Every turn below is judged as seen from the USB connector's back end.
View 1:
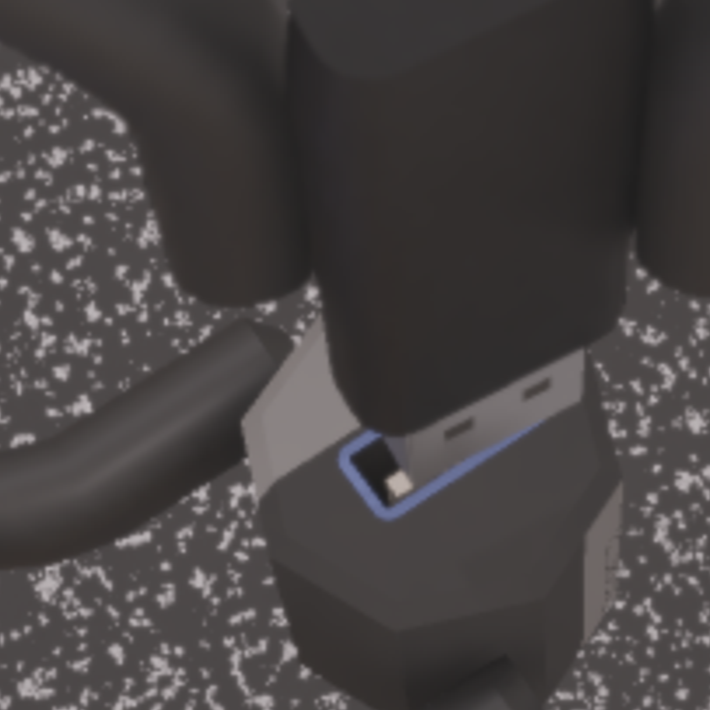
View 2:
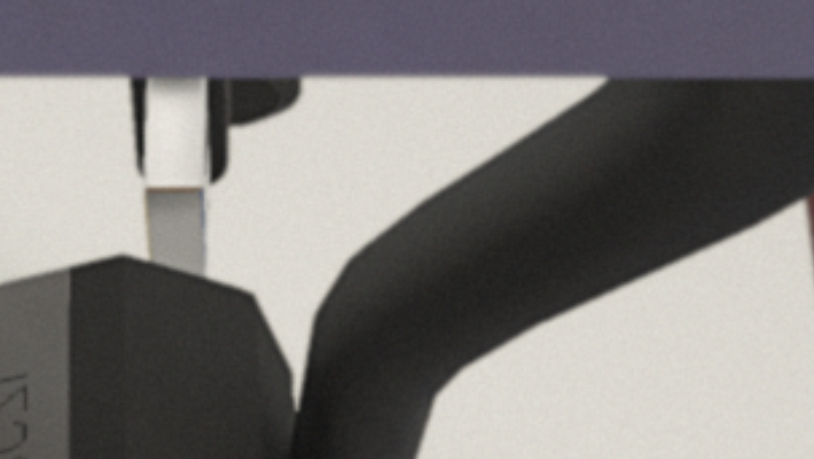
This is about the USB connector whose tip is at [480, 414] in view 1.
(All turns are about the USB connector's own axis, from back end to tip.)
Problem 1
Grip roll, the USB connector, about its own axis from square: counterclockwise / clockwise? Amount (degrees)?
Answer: 28° counterclockwise
